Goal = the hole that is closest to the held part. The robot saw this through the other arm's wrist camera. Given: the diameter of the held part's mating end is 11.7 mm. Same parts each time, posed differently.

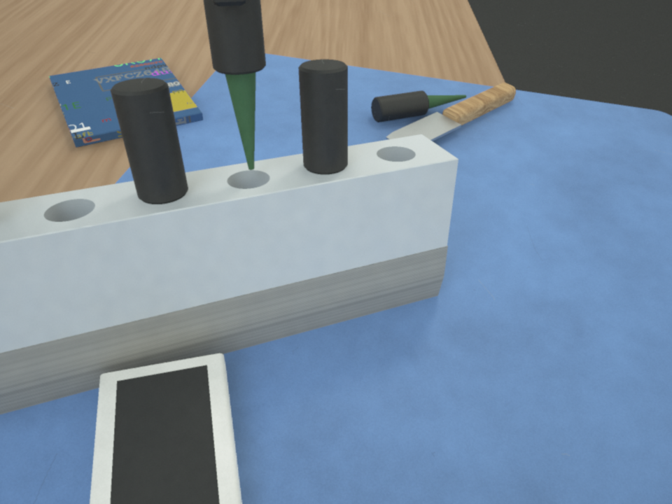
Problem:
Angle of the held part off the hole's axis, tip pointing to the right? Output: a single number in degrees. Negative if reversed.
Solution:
0.0

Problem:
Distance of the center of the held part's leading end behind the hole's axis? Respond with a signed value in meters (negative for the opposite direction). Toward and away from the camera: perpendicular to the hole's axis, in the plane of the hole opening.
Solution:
0.000

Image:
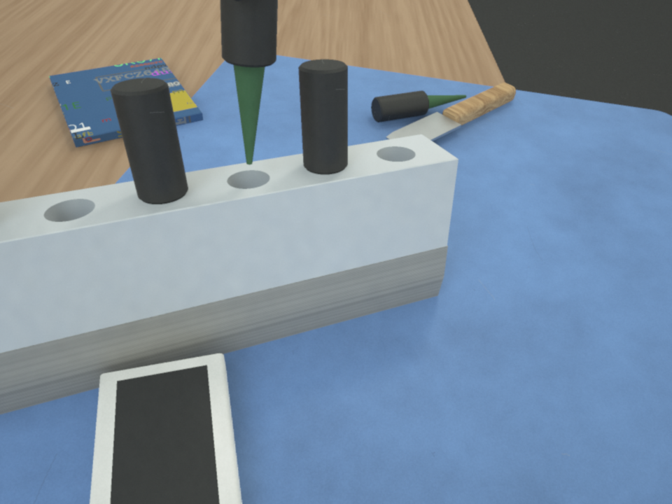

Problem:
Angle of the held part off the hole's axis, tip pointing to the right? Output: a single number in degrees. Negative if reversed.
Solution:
-6.0

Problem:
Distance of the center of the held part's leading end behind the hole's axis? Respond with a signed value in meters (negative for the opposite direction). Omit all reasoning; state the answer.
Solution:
-0.002

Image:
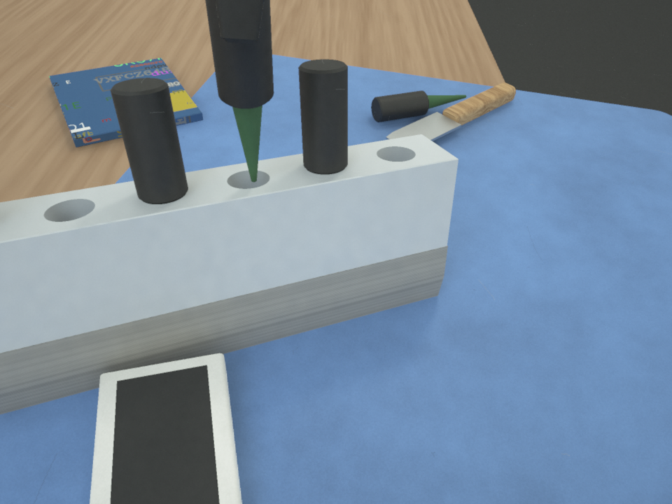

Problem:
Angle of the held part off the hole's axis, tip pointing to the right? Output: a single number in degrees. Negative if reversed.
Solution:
-0.9

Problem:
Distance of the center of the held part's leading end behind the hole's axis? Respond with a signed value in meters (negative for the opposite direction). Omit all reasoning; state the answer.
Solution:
-0.003

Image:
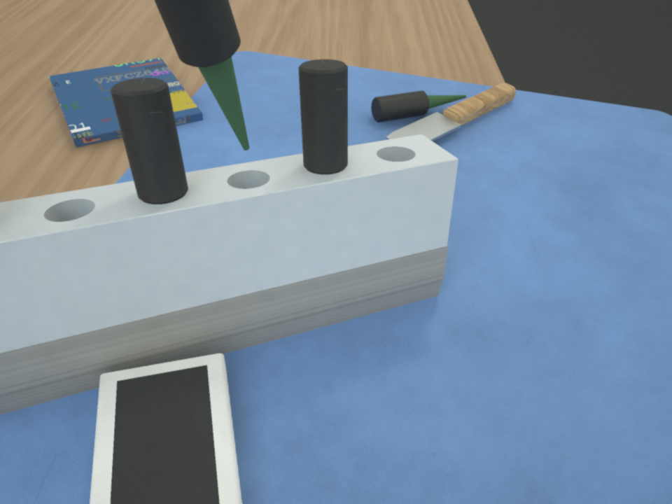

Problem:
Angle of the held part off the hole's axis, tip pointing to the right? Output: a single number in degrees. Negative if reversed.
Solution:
10.6

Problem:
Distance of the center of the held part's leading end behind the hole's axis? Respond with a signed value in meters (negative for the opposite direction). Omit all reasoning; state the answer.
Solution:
-0.017

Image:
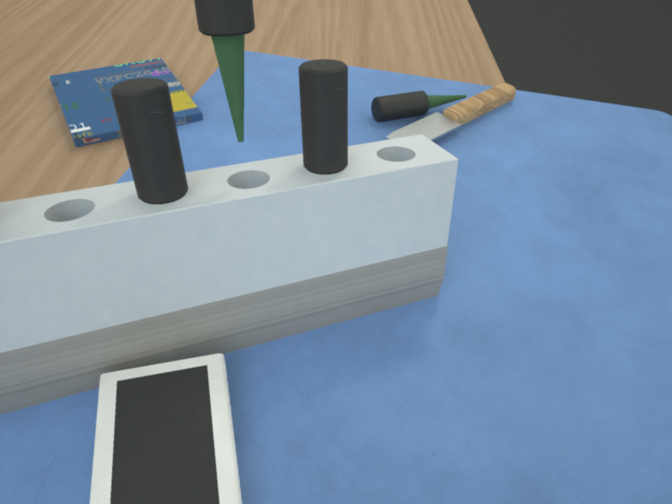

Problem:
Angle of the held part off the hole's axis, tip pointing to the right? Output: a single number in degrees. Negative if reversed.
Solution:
0.0

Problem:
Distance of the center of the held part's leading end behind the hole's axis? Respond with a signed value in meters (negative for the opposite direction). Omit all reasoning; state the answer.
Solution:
-0.003

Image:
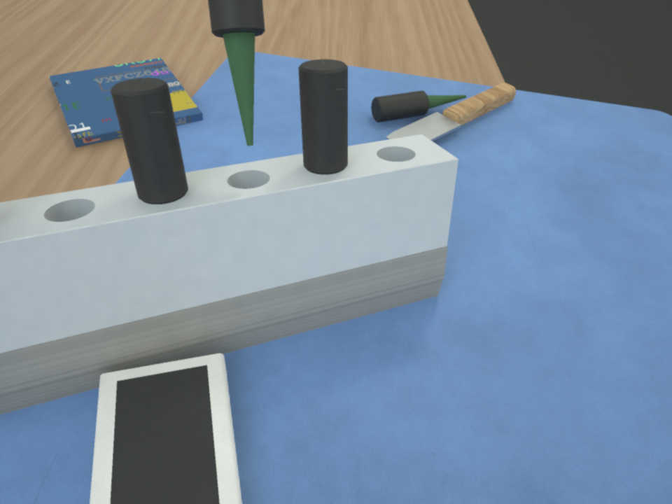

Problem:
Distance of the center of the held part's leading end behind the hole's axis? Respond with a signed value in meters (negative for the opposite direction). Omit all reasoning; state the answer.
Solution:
-0.006

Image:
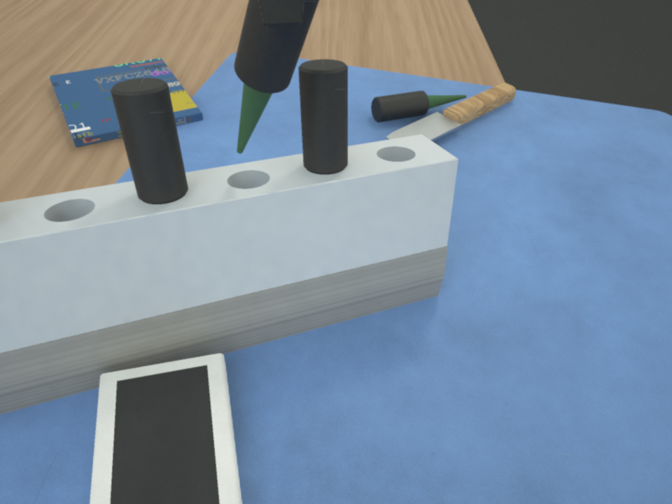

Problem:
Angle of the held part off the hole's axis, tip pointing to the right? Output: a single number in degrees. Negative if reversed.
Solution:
-15.6

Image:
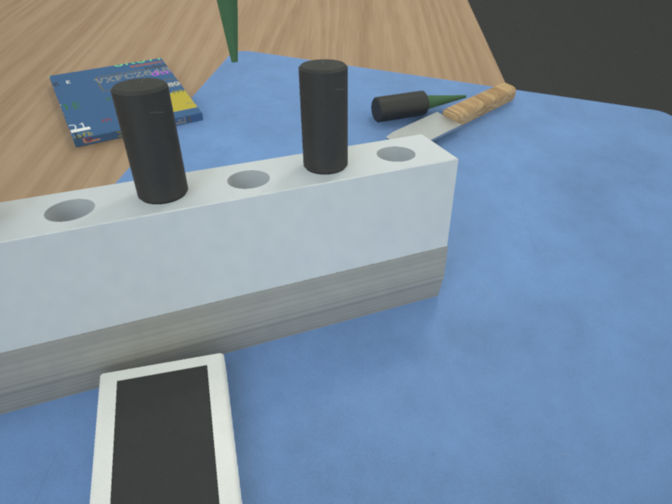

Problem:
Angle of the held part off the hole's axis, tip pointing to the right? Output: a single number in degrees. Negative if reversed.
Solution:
0.0

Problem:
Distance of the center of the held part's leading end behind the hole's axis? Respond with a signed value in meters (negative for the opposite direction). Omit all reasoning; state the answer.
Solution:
0.000
